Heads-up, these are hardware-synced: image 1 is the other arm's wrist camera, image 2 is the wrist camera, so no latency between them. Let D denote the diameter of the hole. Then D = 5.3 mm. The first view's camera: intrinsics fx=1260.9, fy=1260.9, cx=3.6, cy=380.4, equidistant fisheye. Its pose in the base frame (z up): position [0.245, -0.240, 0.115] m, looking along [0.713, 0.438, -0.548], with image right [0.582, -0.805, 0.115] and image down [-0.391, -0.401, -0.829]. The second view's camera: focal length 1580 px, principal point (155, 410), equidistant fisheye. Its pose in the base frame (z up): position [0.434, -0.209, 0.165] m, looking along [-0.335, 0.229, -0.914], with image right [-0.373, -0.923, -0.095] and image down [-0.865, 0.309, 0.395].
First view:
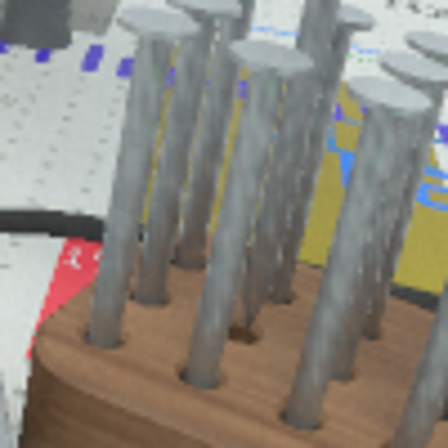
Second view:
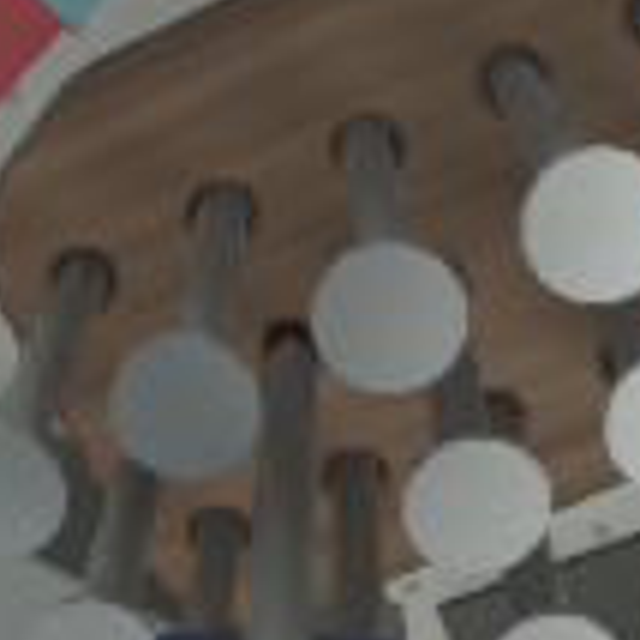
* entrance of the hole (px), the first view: (240, 330)
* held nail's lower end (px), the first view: (246, 327)
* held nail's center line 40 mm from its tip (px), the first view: (312, 49)
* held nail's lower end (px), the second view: (291, 339)
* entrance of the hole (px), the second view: (291, 351)
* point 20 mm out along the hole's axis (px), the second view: (287, 444)
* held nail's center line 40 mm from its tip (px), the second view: (282, 554)
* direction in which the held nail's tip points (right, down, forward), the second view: [0.09, -0.39, 0.91]
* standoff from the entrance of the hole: 0.1 mm
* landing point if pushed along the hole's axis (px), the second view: (291, 338)
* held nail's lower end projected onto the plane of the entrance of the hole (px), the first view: (246, 328)

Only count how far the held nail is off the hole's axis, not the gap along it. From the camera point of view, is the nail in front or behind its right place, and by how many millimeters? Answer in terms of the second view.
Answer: In front, 1.2 mm

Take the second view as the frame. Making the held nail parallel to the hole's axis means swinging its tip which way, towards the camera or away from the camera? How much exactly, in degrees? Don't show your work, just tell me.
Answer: 0°

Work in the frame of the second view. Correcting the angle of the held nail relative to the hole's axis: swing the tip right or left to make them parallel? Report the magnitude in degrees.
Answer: 0°

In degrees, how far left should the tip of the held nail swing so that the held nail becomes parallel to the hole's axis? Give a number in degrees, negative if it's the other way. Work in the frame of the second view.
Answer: 0
